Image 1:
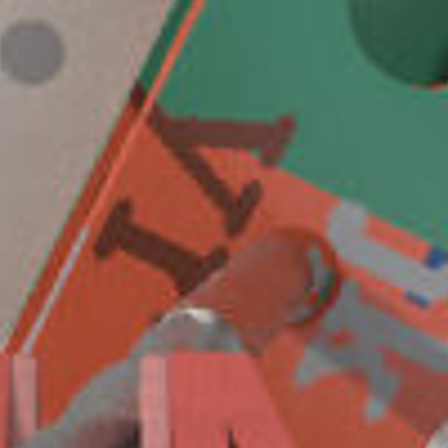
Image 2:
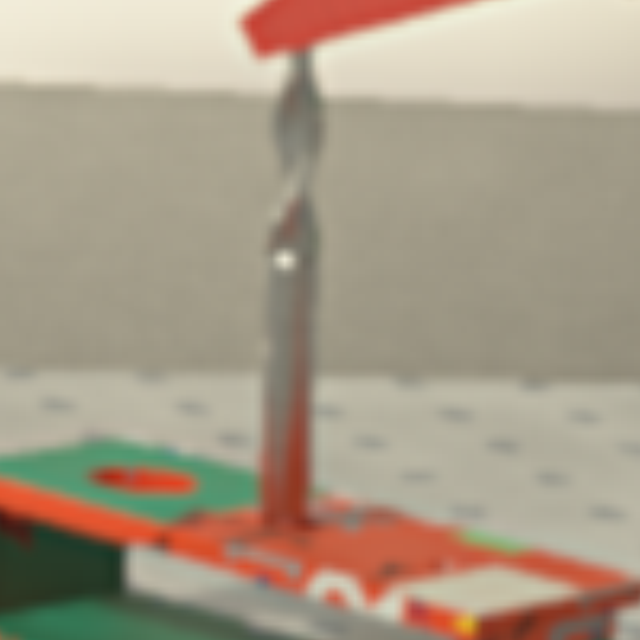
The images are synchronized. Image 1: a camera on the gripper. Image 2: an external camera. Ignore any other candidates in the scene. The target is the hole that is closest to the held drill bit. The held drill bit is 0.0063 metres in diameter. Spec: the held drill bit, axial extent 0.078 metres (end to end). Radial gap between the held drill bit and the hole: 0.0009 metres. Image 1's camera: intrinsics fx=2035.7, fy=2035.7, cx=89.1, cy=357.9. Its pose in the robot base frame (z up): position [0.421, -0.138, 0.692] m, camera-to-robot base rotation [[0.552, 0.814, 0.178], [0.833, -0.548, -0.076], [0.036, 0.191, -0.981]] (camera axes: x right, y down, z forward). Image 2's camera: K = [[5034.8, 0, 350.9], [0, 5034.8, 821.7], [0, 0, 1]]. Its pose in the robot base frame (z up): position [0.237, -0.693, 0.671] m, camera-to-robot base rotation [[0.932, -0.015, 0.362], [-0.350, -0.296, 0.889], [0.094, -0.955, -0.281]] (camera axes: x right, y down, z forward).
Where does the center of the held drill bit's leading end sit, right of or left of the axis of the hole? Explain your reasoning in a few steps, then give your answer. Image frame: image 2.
Leading end at (285, 511), hole at (291, 522)
Gap along the axis ≈ 1.5 mm
Pushed straight in, it lands at (284, 524)
Its miss has a component of 6.9 px left
Scale that way ≈ 8.2 px/mm
Offset = 6.9 / 8.2 = 0.8 mm
Final answer: Left
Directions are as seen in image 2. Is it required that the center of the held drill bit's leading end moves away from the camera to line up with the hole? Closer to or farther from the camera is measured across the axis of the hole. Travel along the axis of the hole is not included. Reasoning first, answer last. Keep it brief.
Leading end at (285, 511), hole at (291, 522)
Gap along the axis ≈ 1.5 mm
Pushed straight in, it lands at (284, 524)
Its miss has a component of 2.5 px toward the camera
Scale that way ≈ 1.85 px/mm
Offset = 2.5 / 1.85 = 1.4 mm
Final answer: Yes
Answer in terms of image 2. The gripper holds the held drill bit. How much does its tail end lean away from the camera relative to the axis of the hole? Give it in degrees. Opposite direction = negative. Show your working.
If it were straight, the held drill bit would be seen about 77° from end-on
It's seen about 62° from end-on
Its tail end leans 77 - 62 = 15° toward the camera, so its leading end points away from the camera
Final answer: -15
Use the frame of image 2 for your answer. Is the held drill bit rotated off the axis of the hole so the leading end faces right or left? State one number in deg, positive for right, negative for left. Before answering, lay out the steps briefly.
Leading end at (285, 511)
50 mm back along its center line: (297, 132)
If it were straight, that would be at (323, 103)
The difference has a component of 22.5 px left
At about 8.5 px/mm, that's 22.5 / 8.5 = 2.6 mm
Its tail end leans asin(2.6 / 50) = 3° that way, so its leading end points right
Final answer: 3
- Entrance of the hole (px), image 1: (291, 277)
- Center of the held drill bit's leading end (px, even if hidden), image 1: (275, 274)
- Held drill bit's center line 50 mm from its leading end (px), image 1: (142, 411)
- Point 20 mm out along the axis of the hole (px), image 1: (329, 321)
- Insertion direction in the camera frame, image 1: [-0.04, -0.19, 0.98]
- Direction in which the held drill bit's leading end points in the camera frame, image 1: [0.23, -0.19, 0.95]
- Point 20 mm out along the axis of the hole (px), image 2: (306, 361)
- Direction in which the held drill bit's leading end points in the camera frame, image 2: [-0.04, 0.85, 0.52]
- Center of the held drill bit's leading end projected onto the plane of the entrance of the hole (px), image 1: (272, 271)
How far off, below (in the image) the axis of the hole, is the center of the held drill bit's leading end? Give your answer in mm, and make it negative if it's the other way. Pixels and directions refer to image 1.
-0.5
